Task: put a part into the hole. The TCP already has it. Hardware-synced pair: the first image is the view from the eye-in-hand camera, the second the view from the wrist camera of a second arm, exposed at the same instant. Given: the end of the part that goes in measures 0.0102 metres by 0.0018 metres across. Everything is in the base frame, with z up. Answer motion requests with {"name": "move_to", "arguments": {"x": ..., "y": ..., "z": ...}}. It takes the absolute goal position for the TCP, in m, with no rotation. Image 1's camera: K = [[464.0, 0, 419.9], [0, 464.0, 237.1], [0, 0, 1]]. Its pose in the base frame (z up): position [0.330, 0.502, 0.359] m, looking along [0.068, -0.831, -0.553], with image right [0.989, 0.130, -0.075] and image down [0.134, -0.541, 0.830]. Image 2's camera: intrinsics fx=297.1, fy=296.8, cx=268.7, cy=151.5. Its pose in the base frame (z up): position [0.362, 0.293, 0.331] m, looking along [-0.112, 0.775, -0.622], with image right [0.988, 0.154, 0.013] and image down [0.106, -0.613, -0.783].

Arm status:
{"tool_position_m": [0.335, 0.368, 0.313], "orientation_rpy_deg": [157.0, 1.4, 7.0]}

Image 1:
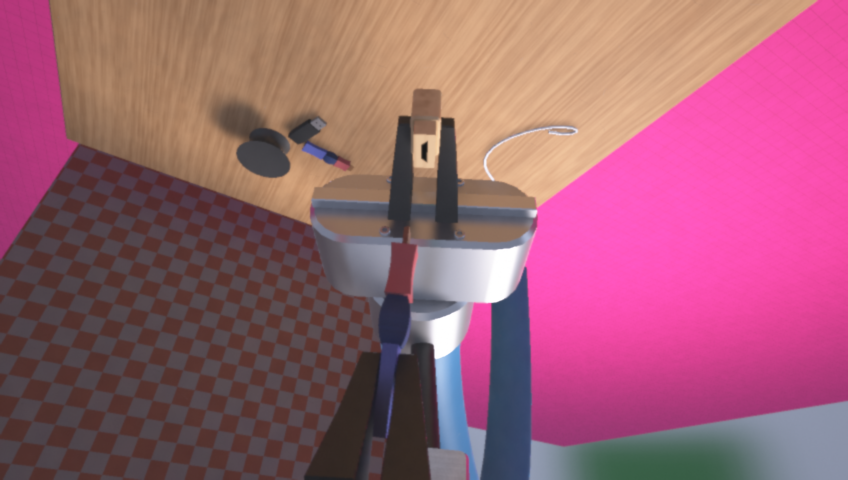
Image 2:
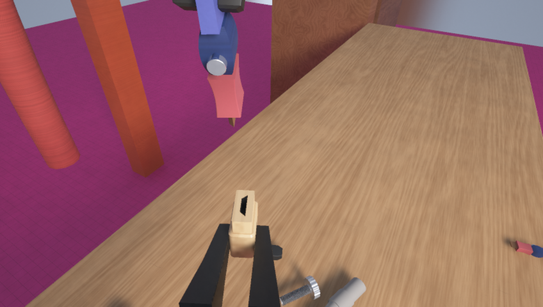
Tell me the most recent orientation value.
[157.0, 1.4, 7.0]
